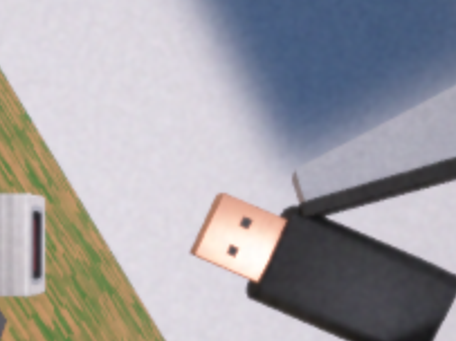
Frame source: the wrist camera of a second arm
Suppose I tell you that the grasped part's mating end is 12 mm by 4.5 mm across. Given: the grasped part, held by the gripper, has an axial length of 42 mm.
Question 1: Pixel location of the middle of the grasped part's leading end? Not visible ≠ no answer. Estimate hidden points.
(205, 223)

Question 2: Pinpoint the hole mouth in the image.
(36, 245)

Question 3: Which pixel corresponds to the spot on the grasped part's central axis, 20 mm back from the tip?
(312, 269)

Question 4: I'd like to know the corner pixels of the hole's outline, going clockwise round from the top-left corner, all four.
(32, 210), (41, 211), (41, 278), (32, 279)

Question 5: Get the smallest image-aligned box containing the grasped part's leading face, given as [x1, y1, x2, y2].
[188, 191, 223, 255]

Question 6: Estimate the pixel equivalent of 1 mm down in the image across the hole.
5.3

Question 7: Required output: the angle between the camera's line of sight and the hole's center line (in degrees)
72

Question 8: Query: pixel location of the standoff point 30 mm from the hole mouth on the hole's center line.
(203, 245)

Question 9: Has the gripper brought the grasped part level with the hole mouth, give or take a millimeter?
no

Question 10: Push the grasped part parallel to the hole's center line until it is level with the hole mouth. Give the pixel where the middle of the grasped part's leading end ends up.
(42, 225)

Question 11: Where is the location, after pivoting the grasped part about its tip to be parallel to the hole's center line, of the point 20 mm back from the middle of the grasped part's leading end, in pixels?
(331, 221)

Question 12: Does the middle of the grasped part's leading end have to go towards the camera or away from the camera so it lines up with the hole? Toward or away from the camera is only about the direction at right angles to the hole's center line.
towards

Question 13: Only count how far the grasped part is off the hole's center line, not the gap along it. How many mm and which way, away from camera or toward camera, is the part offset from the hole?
4 mm away from the camera.

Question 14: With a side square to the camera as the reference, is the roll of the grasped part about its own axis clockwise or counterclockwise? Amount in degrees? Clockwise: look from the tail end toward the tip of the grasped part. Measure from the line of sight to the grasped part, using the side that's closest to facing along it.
4° clockwise

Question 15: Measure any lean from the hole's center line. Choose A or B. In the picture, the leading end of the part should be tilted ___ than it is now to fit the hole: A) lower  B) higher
A

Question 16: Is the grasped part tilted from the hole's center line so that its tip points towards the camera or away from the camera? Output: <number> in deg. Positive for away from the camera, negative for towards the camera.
-18

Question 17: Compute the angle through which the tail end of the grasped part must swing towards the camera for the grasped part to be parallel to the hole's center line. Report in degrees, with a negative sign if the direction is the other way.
18

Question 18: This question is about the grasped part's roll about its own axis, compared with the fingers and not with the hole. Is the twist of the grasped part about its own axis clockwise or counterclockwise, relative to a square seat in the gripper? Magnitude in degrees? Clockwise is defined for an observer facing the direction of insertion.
12° counterclockwise
